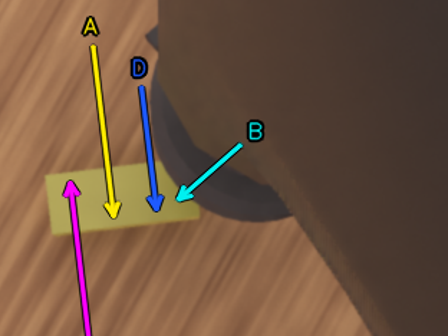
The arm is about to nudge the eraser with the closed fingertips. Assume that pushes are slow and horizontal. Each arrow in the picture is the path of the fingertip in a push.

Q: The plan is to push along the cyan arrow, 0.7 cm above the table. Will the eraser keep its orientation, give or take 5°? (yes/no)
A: no
